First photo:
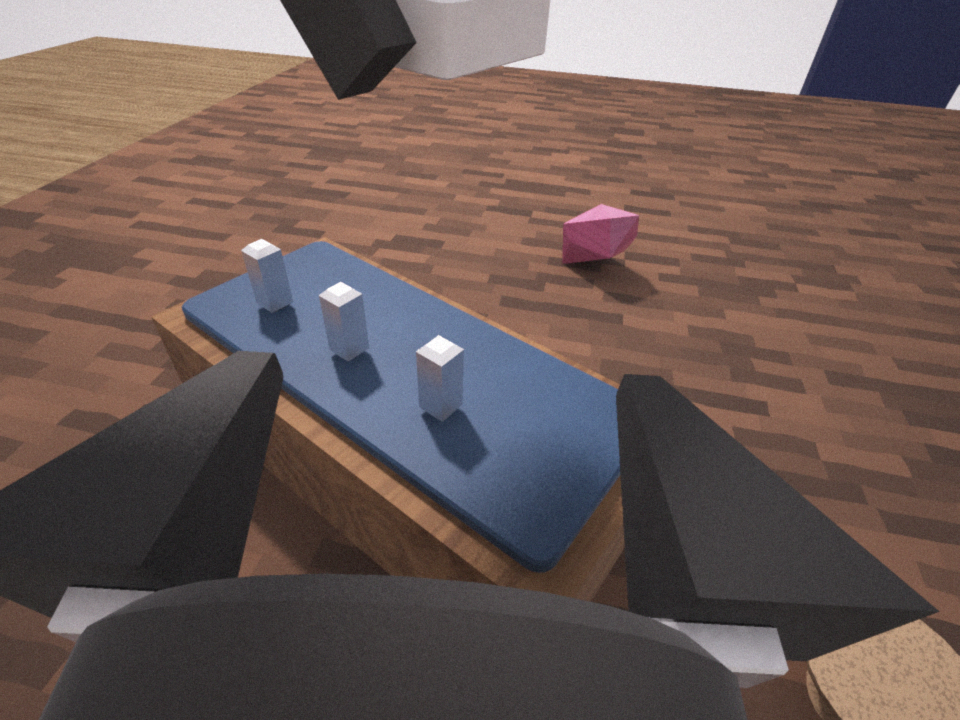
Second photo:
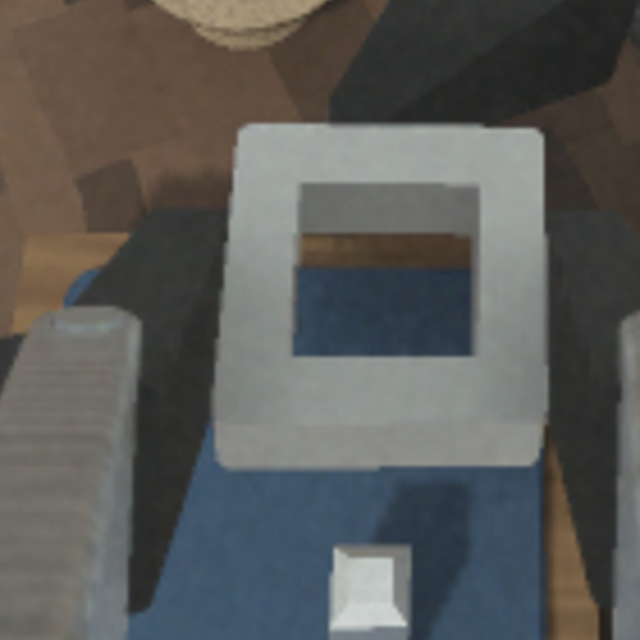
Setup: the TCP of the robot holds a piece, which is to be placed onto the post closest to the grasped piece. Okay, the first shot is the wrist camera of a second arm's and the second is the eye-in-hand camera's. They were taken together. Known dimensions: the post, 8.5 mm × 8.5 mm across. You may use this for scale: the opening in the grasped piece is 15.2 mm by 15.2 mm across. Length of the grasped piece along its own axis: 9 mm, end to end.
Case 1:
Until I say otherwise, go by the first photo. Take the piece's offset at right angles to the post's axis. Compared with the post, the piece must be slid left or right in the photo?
Left
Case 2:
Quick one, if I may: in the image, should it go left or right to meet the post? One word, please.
left
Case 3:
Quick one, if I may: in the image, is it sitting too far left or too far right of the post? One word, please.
right
